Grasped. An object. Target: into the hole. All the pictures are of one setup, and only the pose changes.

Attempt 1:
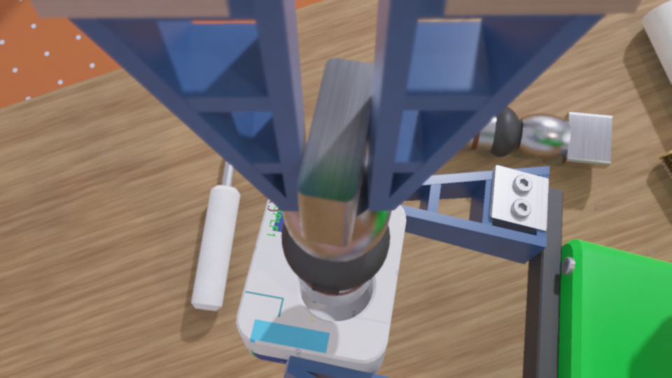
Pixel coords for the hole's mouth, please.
(336, 284)
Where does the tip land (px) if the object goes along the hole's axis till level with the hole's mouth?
(335, 291)
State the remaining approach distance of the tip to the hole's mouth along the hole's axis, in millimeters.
14.2 mm

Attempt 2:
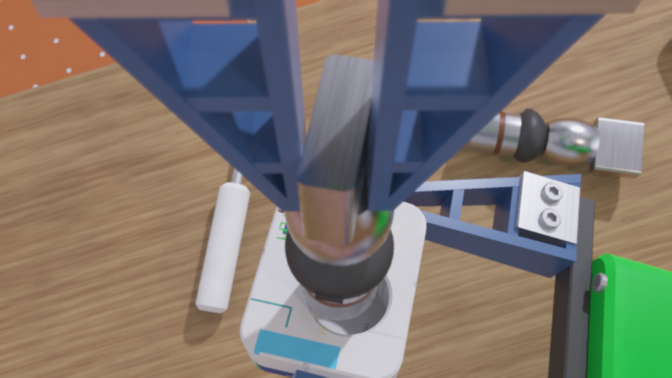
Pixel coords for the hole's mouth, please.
(349, 294)
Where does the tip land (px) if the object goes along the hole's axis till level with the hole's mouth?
(339, 290)
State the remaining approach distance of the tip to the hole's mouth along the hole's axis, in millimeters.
3.7 mm

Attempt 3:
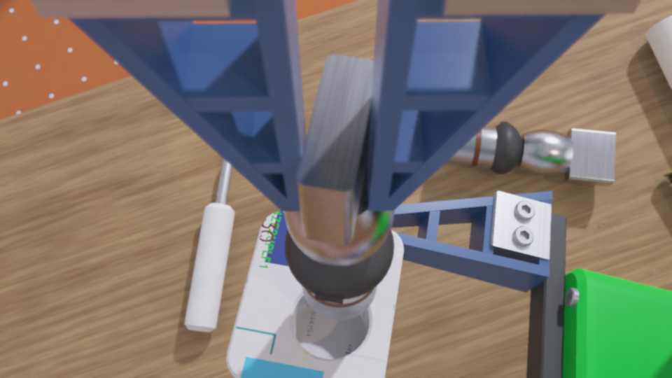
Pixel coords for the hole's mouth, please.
(331, 319)
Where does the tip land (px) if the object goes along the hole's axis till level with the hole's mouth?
(339, 301)
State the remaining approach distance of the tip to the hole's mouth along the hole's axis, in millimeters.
11.8 mm

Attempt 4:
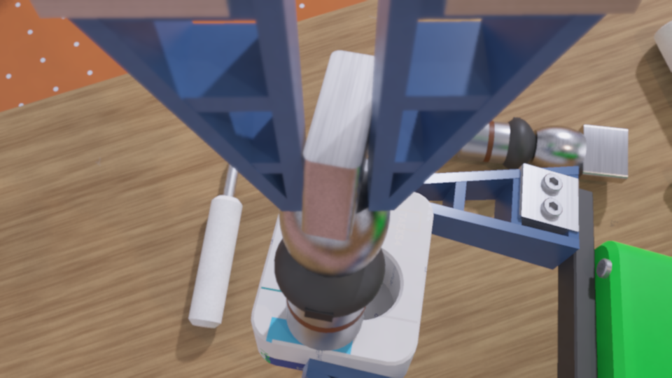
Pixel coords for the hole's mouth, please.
(360, 280)
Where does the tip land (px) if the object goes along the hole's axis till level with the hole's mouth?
(324, 317)
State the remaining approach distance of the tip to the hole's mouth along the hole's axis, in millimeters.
0.9 mm
